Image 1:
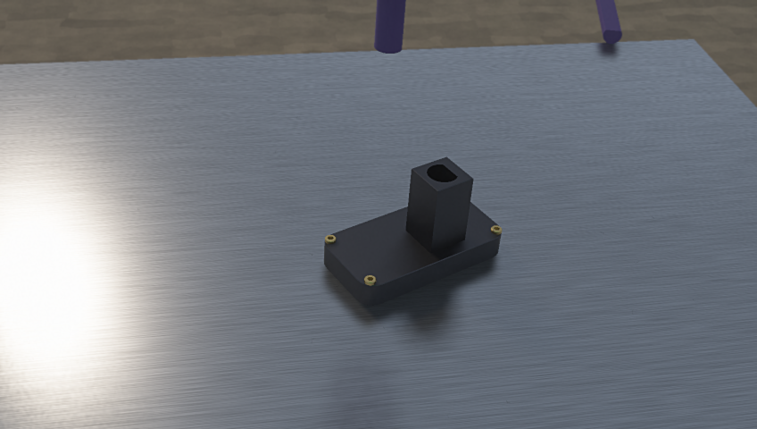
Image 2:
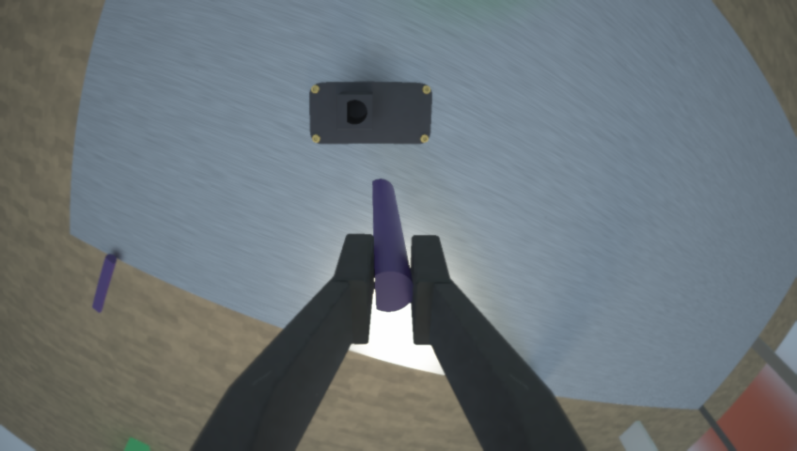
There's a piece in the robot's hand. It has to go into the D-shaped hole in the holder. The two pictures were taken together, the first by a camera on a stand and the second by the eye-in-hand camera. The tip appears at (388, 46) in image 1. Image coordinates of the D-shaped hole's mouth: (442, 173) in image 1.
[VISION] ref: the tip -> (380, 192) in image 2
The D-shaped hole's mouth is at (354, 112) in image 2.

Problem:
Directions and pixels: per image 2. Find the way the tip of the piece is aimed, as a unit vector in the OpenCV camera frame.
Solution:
[-0.09, -0.41, 0.91]

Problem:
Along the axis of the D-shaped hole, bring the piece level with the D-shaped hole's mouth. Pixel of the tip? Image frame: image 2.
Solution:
(377, 163)

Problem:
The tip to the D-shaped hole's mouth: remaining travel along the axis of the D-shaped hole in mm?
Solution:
68.6 mm

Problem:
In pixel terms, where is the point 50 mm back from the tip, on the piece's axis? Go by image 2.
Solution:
(383, 227)

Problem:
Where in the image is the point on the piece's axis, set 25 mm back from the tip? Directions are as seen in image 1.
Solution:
(391, 5)

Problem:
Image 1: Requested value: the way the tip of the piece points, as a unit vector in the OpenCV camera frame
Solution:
[-0.06, 0.80, 0.60]

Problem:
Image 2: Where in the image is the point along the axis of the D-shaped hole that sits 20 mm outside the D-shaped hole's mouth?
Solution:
(353, 115)

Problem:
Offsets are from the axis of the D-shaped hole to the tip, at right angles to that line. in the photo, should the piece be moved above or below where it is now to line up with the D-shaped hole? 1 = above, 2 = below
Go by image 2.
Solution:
1

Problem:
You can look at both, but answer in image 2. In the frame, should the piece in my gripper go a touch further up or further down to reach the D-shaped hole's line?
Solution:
up

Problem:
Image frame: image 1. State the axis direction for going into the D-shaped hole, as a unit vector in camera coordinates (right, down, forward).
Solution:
[-0.06, 0.80, 0.60]

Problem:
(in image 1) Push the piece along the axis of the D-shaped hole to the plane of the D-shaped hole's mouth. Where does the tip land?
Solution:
(381, 149)

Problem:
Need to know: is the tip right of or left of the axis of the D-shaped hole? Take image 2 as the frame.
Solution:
right

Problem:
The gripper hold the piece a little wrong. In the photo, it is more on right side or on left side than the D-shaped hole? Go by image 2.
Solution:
Right side
